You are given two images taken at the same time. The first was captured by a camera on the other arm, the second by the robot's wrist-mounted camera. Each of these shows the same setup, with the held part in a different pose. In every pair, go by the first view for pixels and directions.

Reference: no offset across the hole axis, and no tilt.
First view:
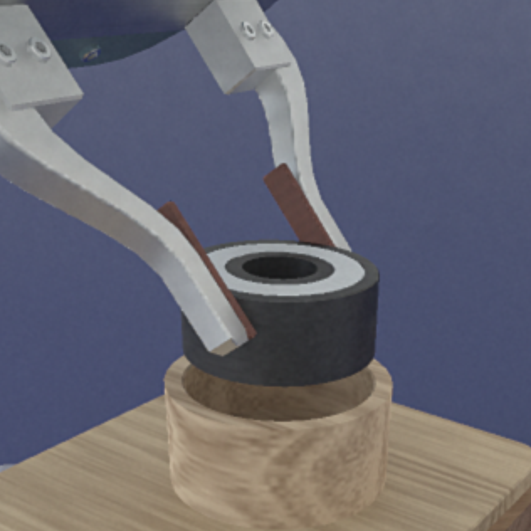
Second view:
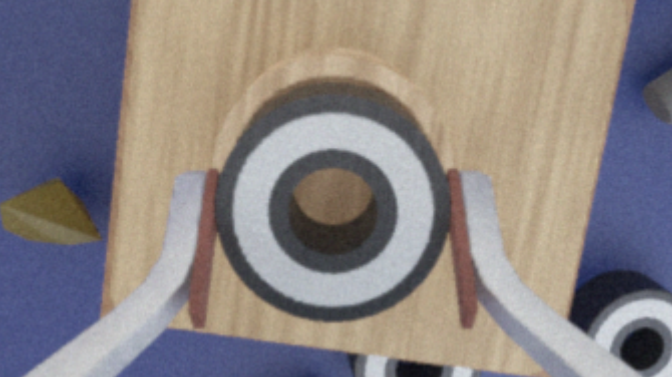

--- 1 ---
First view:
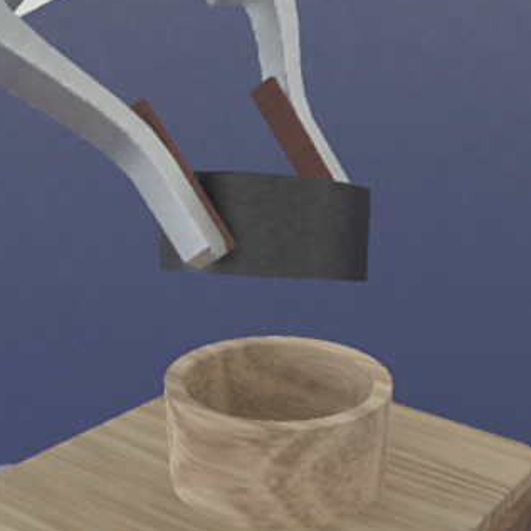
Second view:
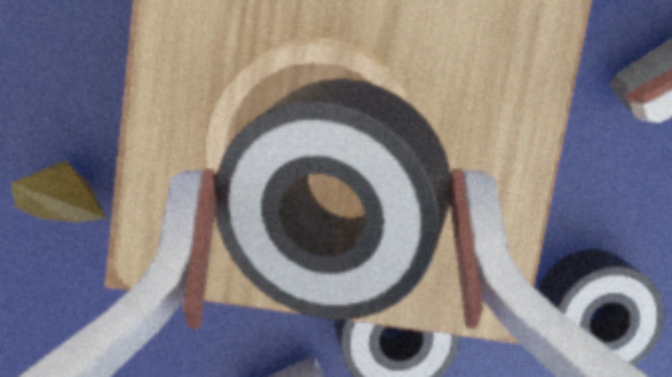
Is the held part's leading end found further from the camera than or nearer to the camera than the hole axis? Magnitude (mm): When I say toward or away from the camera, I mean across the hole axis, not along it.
6.0 mm nearer

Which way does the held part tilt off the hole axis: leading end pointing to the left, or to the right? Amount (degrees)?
1.7° left

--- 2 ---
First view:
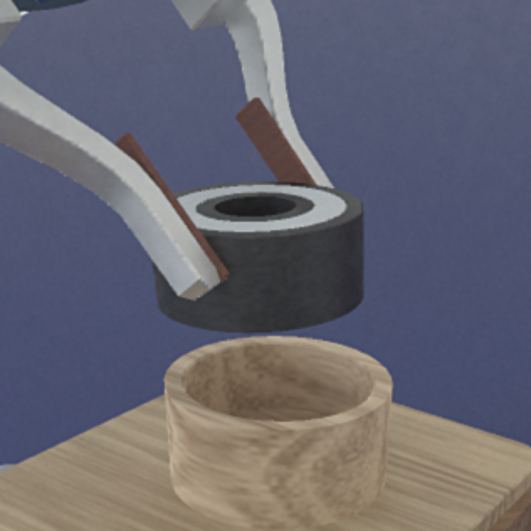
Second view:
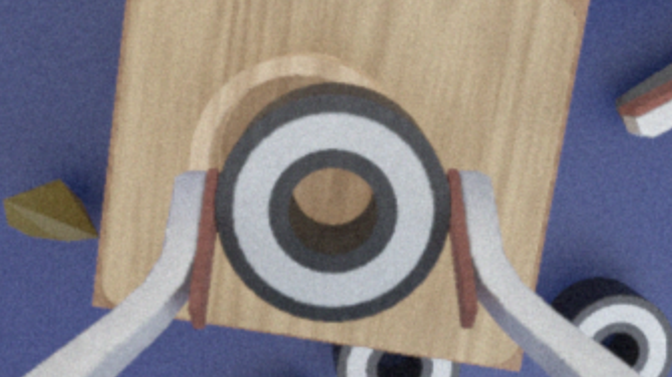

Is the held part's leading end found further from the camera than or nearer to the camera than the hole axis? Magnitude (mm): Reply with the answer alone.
7.3 mm nearer

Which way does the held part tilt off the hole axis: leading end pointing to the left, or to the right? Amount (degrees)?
3.4° right

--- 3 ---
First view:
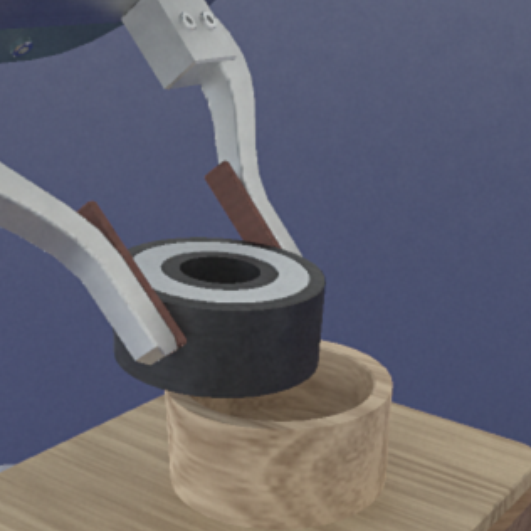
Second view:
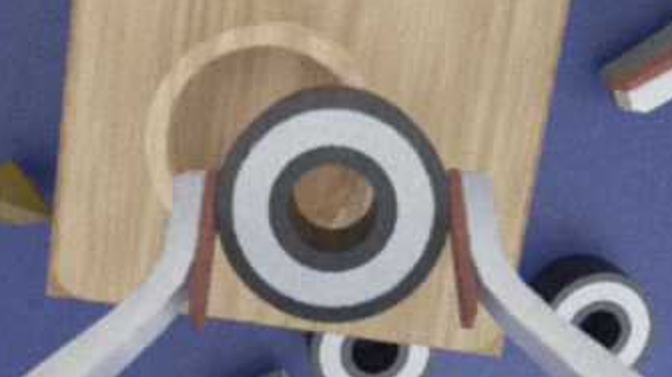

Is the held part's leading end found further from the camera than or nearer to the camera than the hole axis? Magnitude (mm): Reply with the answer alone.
8.7 mm nearer

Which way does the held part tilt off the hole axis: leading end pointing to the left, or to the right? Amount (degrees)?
3.1° left

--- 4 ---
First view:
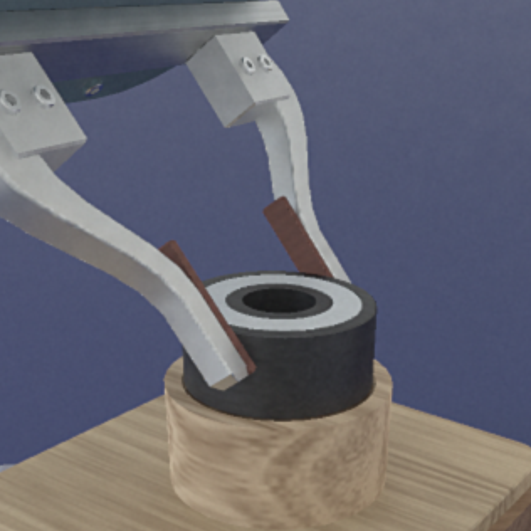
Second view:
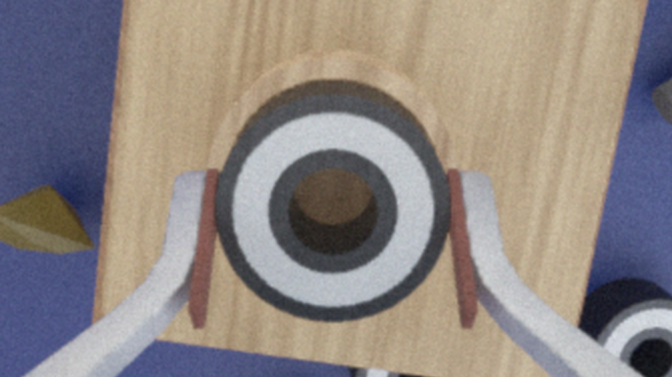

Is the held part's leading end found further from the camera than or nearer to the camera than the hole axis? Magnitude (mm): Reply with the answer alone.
0.0 mm

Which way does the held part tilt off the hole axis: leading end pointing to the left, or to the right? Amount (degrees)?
0.1° right
